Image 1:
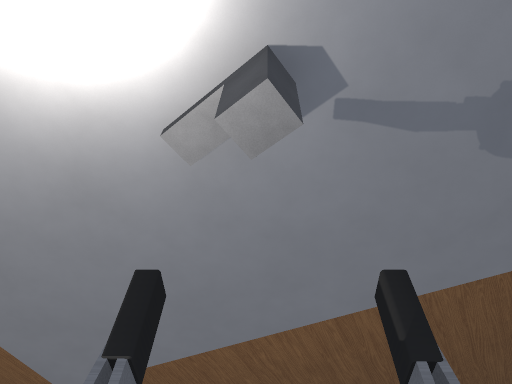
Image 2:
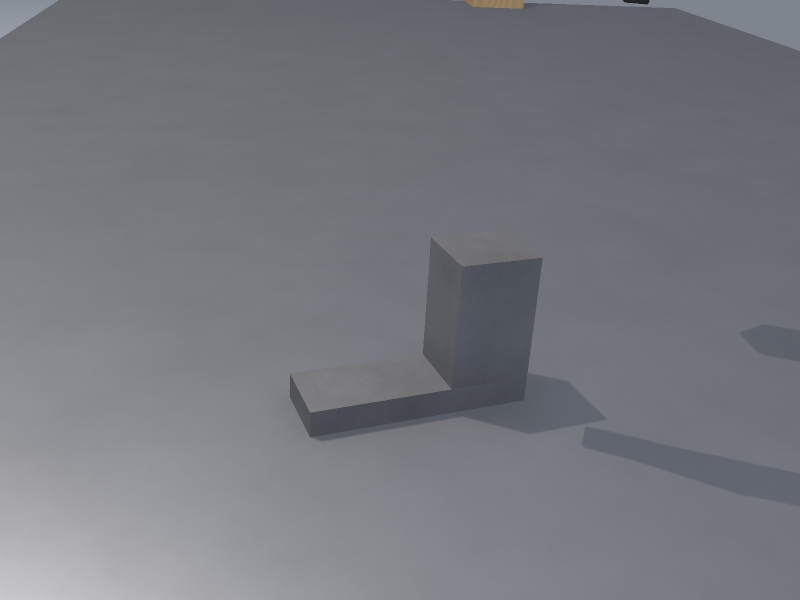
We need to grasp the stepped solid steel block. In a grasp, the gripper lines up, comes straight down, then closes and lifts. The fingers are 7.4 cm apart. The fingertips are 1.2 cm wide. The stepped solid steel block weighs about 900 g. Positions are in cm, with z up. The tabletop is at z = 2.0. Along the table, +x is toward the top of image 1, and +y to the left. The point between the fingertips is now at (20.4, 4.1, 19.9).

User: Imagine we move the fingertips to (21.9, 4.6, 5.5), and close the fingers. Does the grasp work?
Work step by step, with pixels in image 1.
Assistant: Open fingertips: (202, 96) and (318, 94)
Their height above the table: 3.5 cm
Way in: clear.
The fingers overlap it by 3.6 cm from their tips.
Width at the pads: 4.9 cm
Once gripped, the pads press on it head-on.
Weight: about 900 g
Center of mass: (246, 105), 1.3 cm horizontally from the middle of where it's gripped
The pads can hold that.
Answer: Yes

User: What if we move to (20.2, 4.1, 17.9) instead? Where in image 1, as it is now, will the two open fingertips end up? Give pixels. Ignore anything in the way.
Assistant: (175, 249) and (363, 249)

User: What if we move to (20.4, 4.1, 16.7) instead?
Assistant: (180, 225) and (358, 225)

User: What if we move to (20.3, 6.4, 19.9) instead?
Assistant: (96, 284) and (307, 285)

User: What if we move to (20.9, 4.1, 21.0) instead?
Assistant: (153, 298) and (388, 299)
